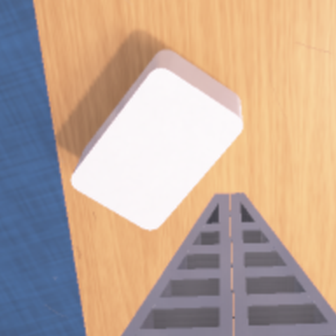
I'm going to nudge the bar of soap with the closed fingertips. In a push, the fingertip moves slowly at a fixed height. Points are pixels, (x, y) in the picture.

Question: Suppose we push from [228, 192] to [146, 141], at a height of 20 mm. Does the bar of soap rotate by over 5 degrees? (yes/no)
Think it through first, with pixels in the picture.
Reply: In the picture, it goes mostly left.
The center of mass is at [158, 140]. Projected to the push's height, it's at [156, 148].
The push's line passes through the center of mass.
Pushing left, through the center of mass, slides it with almost no turn.
Answer: no
